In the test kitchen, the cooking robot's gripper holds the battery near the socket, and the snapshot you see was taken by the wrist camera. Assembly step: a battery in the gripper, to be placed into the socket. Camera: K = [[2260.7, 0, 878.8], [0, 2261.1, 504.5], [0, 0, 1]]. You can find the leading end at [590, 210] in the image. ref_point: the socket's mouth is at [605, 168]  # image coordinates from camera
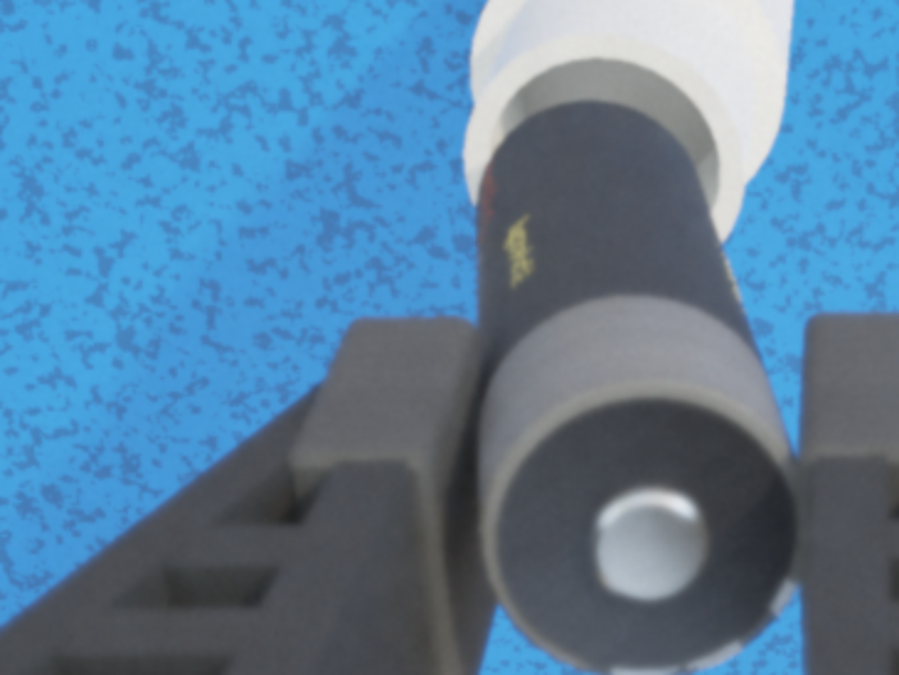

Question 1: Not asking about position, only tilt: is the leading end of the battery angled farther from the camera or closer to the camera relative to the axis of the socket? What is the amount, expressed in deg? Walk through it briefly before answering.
Leading end at [590, 210]
50 mm back along its center line: [648, 538]
If it were straight, that would be at [469, 656]
The difference has a component of 147.1 px closer to the camera
At about 19.35 px/mm, that's 147.1 / 19.35 = 7.6 mm
Its back end leans asin(7.6 / 50) = 9° that way, so its leading end points farther from the camera
=> Farther, 9 deg
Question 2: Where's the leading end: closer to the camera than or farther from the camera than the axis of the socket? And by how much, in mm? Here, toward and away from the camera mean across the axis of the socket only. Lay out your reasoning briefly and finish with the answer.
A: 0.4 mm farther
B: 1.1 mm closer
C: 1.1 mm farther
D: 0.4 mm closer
Leading end at [590, 210], socket at [605, 168]
Gap along the axis ≈ 4.6 mm
Pushed straight in, it lands at [598, 182]
Its miss has a component of 15.1 px farther from the camera
Scale that way ≈ 14.36 px/mm
Offset = 15.1 / 14.36 = 1.1 mm
=> C
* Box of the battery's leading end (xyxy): [475, 98, 703, 318]
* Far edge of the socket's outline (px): [577, 270]
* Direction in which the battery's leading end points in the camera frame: [-0.16, -0.40, 0.90]
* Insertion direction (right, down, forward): [0.00, -0.50, 0.86]
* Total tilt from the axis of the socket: 11 deg
